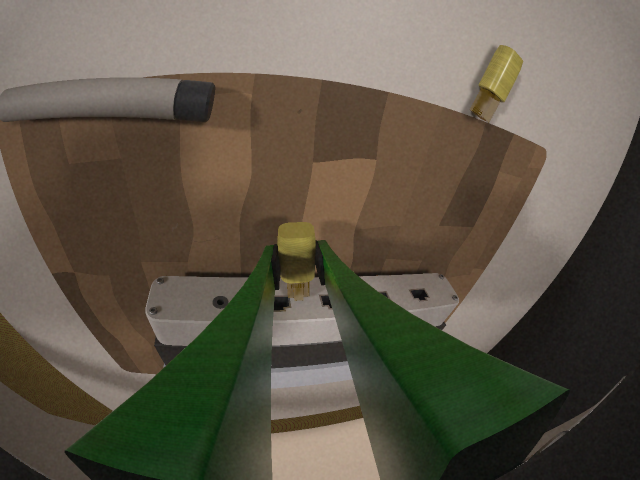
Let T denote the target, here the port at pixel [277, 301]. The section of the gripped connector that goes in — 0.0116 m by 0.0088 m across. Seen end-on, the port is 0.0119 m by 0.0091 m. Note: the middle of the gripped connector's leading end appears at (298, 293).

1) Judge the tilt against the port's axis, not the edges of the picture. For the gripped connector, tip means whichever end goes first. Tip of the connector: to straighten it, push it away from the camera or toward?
Toward
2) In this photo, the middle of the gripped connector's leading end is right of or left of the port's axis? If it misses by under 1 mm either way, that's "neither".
Right
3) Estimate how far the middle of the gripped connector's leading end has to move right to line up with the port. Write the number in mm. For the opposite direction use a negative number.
-10.0
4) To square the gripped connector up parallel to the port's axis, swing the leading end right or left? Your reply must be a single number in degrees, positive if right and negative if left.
-10
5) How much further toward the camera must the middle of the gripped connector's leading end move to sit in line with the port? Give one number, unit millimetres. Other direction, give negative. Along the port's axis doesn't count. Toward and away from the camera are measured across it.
6.4
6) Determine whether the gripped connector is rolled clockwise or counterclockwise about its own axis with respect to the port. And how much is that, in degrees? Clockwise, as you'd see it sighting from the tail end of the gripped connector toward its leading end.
5 degrees clockwise
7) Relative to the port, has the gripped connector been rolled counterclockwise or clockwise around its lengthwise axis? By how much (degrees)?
5 degrees clockwise
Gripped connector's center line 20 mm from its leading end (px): (297, 267)
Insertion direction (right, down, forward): [-0.20, 0.77, 0.60]
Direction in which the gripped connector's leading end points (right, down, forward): [-0.03, 0.77, 0.64]
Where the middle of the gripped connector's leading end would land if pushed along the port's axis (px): (297, 296)
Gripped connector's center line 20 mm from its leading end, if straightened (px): (304, 267)
